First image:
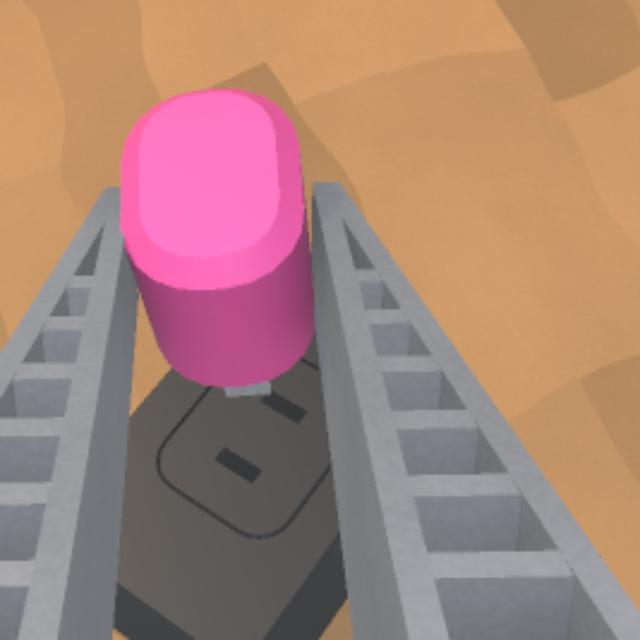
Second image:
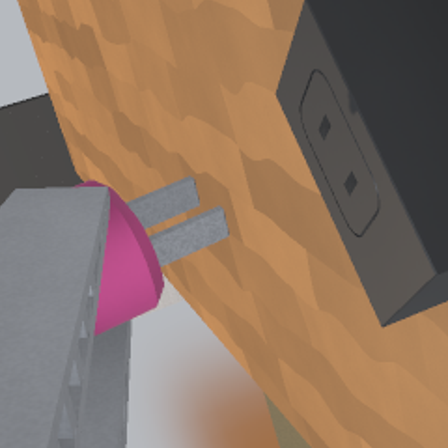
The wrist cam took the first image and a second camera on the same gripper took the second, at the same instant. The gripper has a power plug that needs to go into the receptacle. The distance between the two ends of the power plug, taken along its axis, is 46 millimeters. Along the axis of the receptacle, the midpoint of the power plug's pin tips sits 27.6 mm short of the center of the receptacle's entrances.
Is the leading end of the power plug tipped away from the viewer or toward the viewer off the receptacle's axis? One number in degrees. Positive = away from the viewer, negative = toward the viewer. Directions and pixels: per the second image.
4
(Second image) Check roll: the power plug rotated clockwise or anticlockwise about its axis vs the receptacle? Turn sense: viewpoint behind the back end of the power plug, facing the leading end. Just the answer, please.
anticlockwise
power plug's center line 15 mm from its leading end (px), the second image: (138,236)
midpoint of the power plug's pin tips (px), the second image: (210,204)
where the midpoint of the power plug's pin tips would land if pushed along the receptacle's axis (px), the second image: (340,159)
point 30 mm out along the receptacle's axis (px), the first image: (246,334)
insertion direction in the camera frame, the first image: [0.10, 0.63, 0.77]
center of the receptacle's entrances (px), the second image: (337,155)
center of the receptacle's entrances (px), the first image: (261,435)
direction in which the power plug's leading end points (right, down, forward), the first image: [0.12, 0.55, 0.82]
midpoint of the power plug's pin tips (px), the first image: (246,351)
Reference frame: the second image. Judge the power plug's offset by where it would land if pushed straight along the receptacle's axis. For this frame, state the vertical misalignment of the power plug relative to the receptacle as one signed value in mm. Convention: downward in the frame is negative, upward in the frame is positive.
-0.9 mm
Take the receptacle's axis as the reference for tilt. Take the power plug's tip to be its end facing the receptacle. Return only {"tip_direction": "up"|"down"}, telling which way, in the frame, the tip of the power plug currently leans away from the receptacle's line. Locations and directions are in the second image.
{"tip_direction": "up"}
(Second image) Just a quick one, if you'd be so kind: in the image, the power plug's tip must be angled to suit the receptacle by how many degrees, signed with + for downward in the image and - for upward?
+4°
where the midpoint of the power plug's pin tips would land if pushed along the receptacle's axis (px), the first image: (260,443)
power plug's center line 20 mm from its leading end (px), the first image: (232,282)
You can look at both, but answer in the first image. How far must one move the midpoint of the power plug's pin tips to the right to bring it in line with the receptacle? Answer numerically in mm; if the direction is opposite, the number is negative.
0.3
